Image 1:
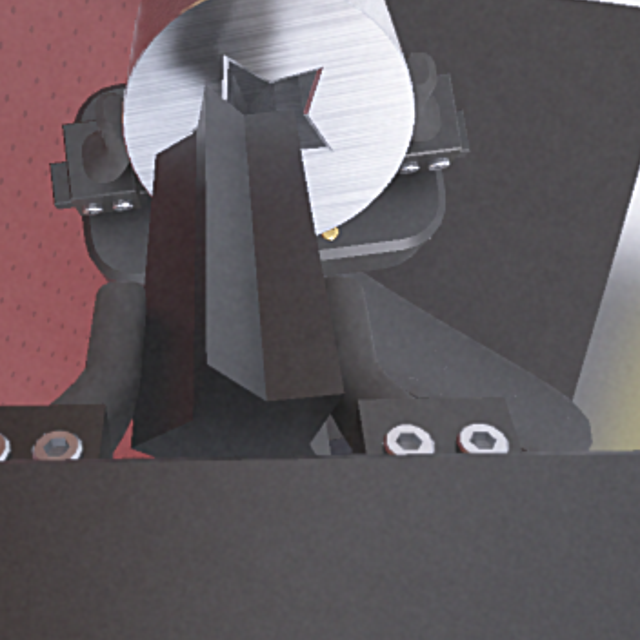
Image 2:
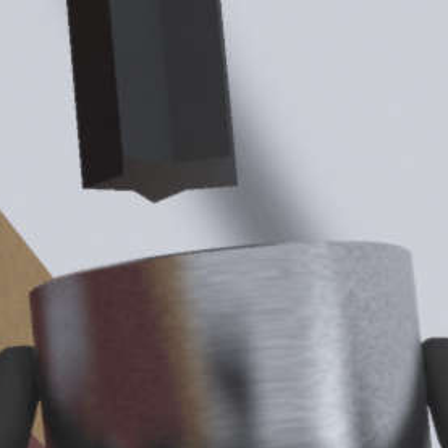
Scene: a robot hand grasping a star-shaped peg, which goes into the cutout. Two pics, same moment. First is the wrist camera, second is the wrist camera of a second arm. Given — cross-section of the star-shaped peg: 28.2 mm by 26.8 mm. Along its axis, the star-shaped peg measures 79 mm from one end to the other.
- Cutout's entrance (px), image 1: (263, 122)
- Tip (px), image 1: (231, 152)
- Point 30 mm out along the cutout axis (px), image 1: (269, 201)
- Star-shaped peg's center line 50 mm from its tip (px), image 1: (239, 307)
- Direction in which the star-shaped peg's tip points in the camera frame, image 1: [-0.01, -0.64, 0.77]
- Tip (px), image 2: (166, 179)
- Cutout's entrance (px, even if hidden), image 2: (215, 279)
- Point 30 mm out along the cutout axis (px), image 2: (196, 100)
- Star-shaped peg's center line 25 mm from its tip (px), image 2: (153, 38)
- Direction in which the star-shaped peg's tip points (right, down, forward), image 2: [0.09, 0.99, -0.04]
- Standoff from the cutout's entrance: 18.6 mm
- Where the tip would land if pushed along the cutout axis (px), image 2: (177, 286)
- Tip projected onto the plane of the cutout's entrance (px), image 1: (229, 106)

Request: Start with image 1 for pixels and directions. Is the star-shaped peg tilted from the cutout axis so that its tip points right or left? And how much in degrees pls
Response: Left, 0.8°

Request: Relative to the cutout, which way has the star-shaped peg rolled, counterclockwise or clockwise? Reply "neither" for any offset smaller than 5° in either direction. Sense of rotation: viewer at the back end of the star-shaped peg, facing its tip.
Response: Clockwise

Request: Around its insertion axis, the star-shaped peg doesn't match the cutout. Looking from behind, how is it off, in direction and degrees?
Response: Clockwise by 9.7°

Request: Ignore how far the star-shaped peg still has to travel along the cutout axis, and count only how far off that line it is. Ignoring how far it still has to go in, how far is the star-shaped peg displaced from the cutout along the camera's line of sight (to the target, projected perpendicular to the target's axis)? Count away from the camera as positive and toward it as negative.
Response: -4.4 mm

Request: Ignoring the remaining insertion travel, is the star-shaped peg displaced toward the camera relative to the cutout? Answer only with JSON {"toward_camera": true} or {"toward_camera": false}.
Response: {"toward_camera": true}

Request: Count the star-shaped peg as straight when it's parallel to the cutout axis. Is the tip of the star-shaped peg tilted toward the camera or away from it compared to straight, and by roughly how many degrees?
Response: Away from the camera, 3.1°

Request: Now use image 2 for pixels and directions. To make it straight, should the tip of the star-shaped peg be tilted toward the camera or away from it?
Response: The tip should be tilted 3.1° away from the camera.

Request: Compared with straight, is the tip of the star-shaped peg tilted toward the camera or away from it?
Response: The tip is tilted 3.1° toward the camera.
